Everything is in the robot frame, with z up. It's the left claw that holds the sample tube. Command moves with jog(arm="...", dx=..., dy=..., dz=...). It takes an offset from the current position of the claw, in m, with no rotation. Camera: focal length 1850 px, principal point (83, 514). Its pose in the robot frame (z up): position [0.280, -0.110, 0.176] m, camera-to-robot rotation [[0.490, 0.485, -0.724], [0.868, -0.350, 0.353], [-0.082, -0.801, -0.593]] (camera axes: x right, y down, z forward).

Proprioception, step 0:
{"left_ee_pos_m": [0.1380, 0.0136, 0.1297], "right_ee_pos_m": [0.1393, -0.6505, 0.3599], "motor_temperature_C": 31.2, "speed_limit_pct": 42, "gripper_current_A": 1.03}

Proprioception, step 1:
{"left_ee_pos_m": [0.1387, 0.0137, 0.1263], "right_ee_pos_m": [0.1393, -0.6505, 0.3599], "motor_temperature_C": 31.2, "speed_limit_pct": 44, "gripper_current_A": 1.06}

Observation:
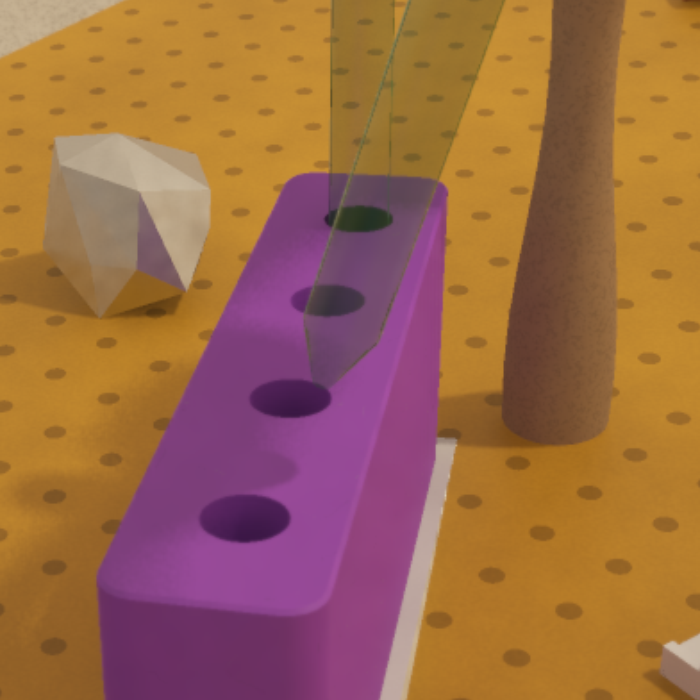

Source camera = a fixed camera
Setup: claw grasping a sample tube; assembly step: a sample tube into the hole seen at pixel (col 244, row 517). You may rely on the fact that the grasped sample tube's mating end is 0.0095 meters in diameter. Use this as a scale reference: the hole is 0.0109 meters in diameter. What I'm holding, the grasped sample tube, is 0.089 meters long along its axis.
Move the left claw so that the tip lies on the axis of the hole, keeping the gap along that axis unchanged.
jog(arm="left", dx=0.0051, dy=-0.0147, dz=0.0012)
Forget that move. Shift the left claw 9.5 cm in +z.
jog(arm="left", dx=0.0000, dy=0.0000, dz=0.0950)
